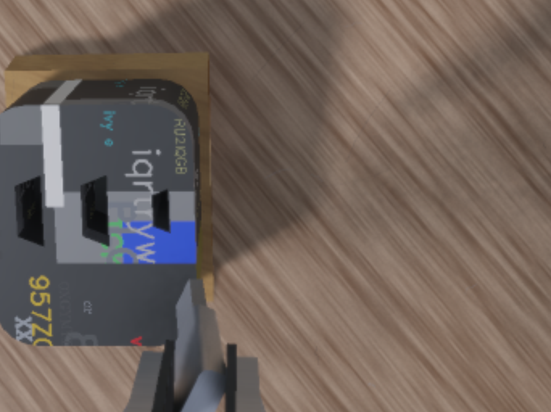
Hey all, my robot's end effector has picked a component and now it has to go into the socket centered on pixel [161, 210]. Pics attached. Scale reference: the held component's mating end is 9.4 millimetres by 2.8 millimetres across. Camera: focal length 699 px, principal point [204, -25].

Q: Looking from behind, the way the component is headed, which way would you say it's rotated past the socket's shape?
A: Clockwise.
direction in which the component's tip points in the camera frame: [-0.09, -0.09, 0.99]
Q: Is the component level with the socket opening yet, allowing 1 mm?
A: no
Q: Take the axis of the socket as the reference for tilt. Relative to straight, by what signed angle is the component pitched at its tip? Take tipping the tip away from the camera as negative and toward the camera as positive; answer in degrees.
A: -1.6°
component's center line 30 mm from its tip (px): [198, 383]
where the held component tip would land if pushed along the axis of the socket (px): [193, 256]
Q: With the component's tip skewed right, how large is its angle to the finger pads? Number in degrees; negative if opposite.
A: -7.9
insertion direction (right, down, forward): [0.05, -0.10, 0.99]
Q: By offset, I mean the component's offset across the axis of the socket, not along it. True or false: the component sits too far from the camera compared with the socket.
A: True
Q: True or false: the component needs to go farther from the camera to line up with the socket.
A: False
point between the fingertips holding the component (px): [200, 373]
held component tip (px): [188, 294]
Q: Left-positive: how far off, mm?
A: -10.0 mm
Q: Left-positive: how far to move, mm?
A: 10.0 mm
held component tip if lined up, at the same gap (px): [152, 243]
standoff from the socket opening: 17.0 mm
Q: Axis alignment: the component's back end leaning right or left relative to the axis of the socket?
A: right
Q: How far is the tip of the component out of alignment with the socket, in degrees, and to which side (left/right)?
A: 7.6 degrees, left
